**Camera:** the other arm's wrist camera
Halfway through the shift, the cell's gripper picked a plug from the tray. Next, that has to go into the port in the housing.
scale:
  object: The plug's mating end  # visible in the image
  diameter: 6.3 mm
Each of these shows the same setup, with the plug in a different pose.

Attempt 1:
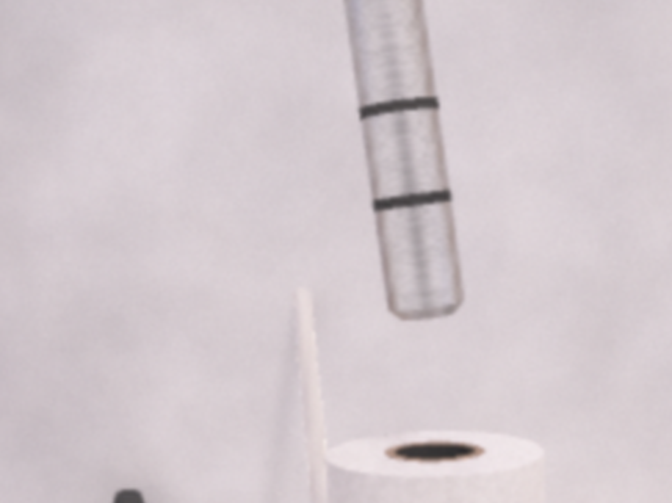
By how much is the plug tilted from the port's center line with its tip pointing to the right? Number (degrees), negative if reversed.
6
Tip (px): (428, 316)

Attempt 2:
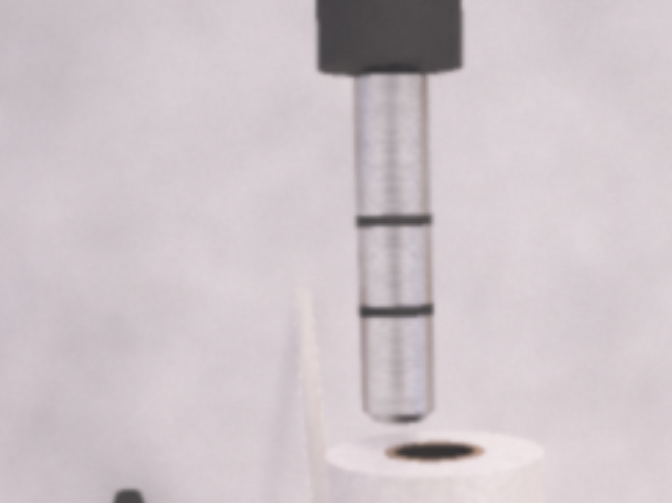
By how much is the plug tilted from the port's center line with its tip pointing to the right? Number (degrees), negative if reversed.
0
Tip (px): (399, 419)

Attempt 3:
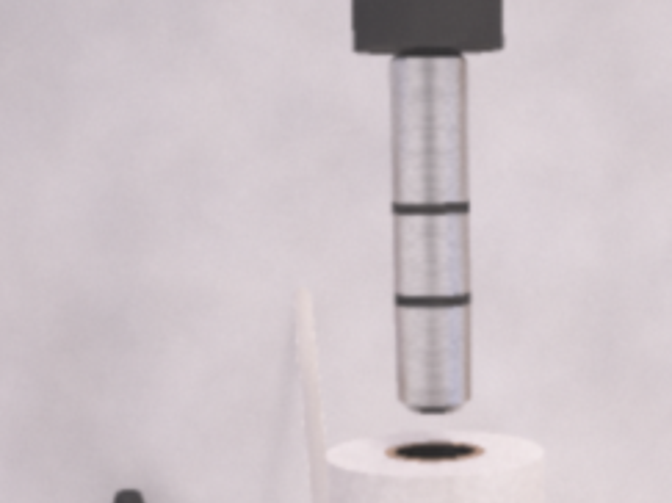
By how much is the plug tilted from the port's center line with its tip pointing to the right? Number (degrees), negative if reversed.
0
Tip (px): (434, 408)

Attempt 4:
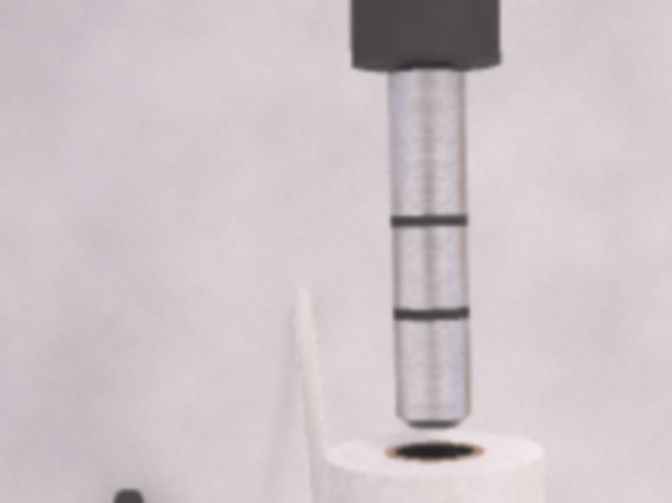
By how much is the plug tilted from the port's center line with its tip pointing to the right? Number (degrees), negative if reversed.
0
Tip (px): (434, 425)

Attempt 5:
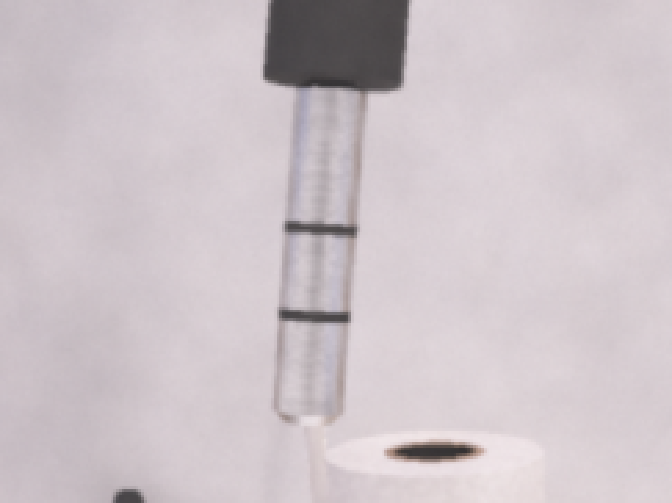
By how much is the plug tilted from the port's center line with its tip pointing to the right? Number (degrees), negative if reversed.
-6
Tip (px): (307, 421)

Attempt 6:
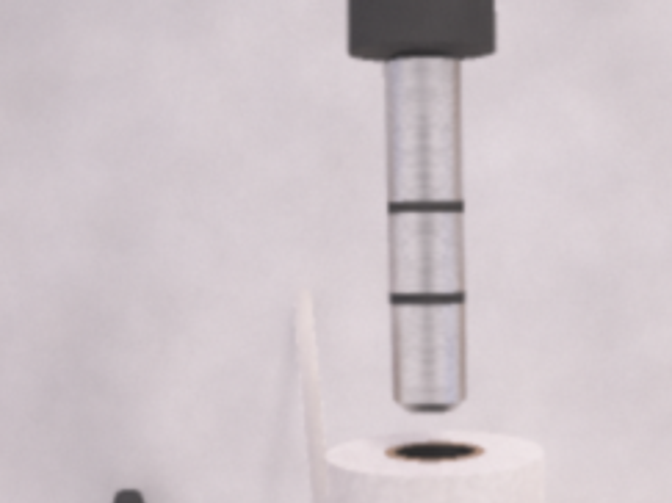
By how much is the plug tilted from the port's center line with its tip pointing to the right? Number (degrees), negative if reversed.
0
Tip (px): (430, 409)

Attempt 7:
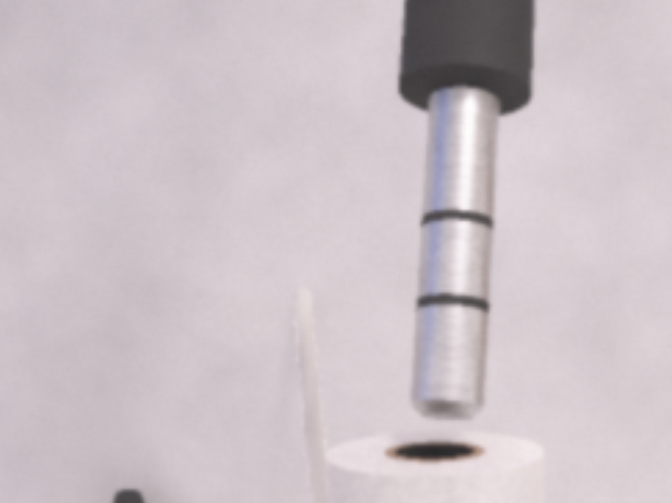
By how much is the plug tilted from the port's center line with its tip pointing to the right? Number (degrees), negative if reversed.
-4
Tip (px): (446, 416)

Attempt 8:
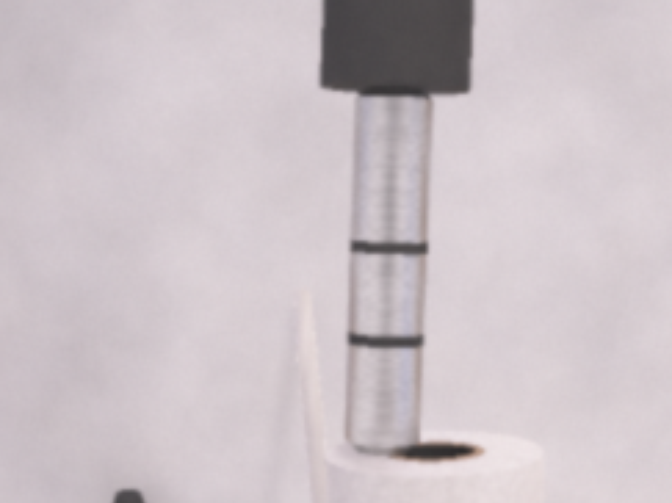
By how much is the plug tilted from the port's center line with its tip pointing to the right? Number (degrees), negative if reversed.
-4
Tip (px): (381, 449)
